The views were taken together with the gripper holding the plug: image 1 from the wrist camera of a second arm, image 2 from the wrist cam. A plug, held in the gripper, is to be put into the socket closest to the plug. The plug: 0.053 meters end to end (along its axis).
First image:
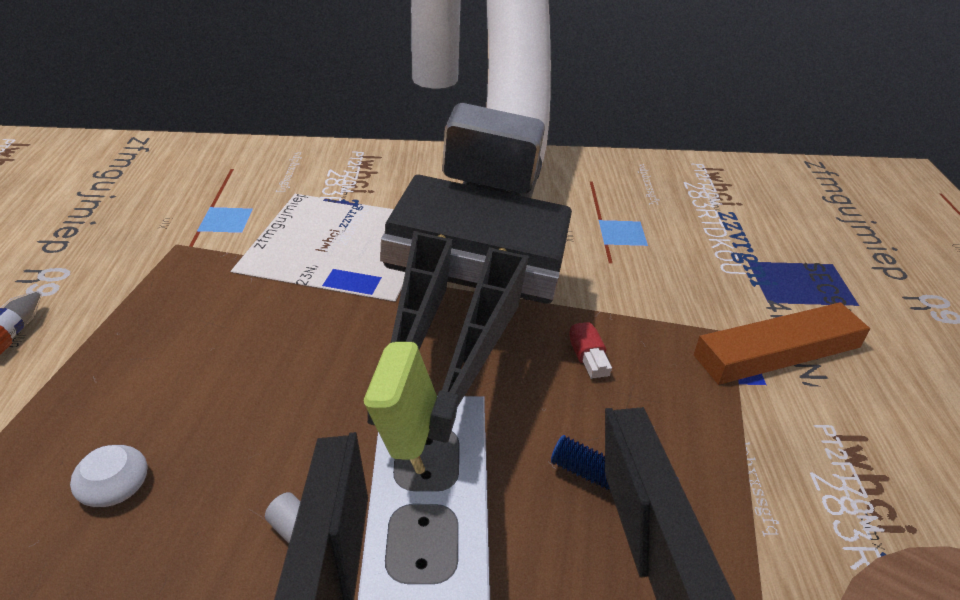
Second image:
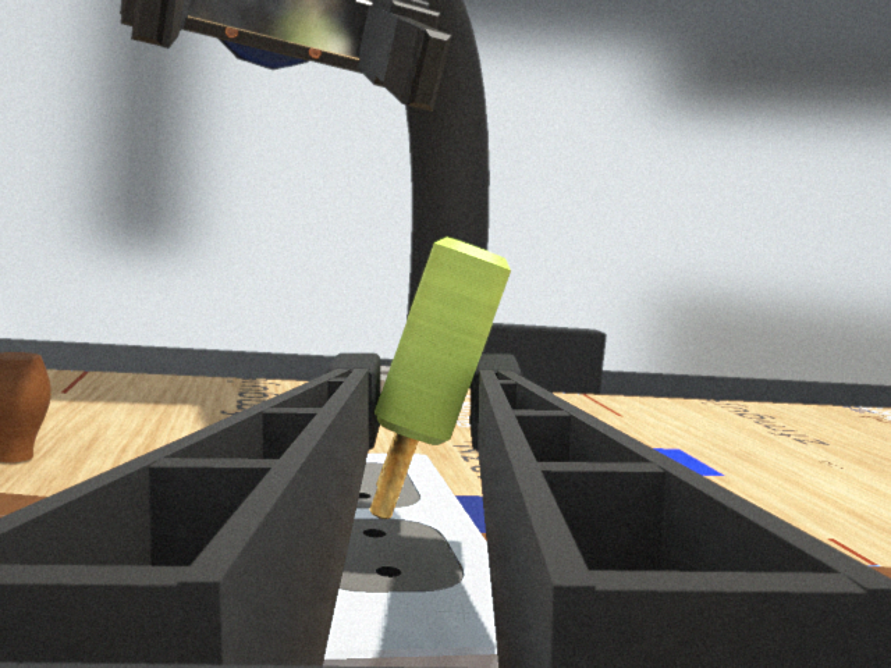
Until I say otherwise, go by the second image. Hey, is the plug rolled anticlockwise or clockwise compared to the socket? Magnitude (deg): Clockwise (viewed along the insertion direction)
clockwise, 12°
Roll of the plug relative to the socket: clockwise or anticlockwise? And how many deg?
clockwise, 12°
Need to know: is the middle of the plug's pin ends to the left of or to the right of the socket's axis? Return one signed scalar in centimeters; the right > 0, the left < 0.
-0.05
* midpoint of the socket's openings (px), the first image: (427, 457)
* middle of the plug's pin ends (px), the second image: (382, 502)
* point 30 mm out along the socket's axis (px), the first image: (426, 413)
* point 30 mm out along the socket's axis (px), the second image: (393, 401)
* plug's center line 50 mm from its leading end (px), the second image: (467, 264)
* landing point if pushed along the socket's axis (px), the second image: (379, 543)
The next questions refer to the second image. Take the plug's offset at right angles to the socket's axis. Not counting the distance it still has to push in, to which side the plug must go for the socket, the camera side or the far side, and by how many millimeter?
To the camera side, 3.8 mm.
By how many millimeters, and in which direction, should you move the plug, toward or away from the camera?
3.8 mm toward the camera
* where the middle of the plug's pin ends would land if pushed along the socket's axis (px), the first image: (426, 464)
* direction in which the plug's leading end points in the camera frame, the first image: [0.22, 0.74, 0.63]
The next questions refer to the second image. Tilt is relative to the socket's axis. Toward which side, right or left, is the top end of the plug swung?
right
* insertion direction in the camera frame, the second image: [-0.09, 0.99, 0.13]
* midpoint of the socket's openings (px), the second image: (381, 551)
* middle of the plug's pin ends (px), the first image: (426, 452)
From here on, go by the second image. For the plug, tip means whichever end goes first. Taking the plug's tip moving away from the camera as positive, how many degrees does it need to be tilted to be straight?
3°
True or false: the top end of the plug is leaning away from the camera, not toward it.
True
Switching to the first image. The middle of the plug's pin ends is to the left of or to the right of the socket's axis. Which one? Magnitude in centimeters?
left, 0.04 cm
